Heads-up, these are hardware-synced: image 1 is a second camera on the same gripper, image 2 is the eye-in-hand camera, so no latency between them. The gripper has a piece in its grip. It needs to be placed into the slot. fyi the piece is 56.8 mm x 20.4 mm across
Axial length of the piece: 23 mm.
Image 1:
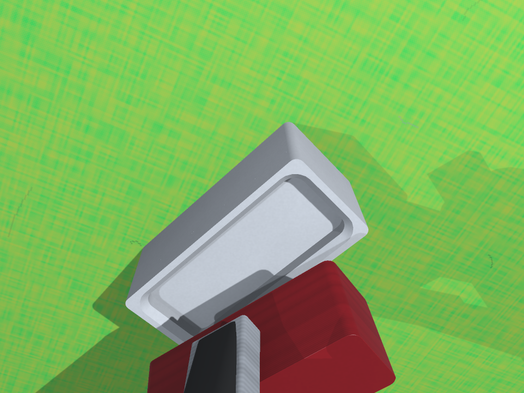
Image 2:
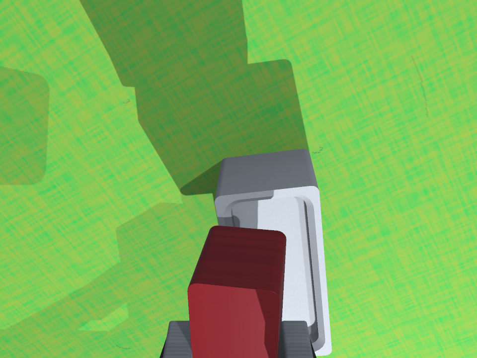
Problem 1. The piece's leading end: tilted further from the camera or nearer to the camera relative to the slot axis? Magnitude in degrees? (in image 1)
Nearer, 5 deg

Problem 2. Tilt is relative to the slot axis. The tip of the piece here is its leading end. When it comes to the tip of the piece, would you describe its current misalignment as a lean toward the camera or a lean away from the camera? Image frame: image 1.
Toward

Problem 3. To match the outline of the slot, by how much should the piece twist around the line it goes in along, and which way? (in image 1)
Anticlockwise, 8°.

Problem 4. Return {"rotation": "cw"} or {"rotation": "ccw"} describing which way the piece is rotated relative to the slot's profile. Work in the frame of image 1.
{"rotation": "cw"}

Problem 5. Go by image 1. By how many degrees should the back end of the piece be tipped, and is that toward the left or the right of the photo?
5°, toward the left.

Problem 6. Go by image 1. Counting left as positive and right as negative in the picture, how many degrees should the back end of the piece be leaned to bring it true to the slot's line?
5°

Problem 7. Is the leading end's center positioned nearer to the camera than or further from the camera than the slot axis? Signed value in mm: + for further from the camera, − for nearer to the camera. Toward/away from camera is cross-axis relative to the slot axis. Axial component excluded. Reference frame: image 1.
9.4

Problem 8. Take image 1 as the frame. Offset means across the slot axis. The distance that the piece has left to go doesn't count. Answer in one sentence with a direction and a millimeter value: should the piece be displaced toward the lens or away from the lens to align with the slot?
It should be displaced 9.4 mm toward the lens.
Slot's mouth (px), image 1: [242, 268]
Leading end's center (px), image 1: [256, 334]
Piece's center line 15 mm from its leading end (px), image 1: [262, 384]
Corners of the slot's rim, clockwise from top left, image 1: [141, 304], [295, 175], [351, 230], [198, 345]
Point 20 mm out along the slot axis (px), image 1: [242, 317]
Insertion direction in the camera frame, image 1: [-0.03, -0.46, 0.89]
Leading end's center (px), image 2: [246, 311]
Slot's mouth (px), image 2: [278, 282]
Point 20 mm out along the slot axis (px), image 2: [280, 329]
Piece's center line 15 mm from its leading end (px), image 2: [238, 352]
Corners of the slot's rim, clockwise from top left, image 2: [228, 206], [306, 198], [320, 347], [254, 352]
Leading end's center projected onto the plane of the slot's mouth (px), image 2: [247, 275]
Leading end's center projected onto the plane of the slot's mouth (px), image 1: [255, 295]
